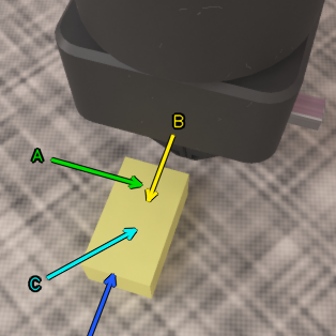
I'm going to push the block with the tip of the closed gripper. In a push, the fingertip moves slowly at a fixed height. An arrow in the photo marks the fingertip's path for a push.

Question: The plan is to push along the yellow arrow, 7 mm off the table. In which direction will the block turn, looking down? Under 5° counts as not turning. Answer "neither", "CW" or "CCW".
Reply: neither

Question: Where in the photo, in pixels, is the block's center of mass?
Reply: (138, 226)

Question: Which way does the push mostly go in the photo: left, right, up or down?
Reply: down
